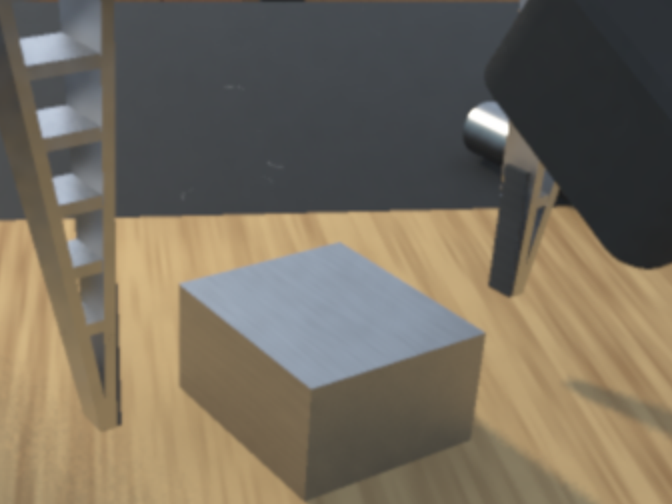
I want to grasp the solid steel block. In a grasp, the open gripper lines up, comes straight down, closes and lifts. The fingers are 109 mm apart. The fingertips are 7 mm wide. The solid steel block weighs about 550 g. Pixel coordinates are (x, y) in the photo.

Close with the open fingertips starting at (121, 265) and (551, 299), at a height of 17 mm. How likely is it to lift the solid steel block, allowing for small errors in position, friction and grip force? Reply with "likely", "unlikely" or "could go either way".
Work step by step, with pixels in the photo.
Way in: clear.
The fingers overlap it by 11 mm from their tips.
They meet a corner or a slope.
That's too steep for friction to hold.
Answer: unlikely
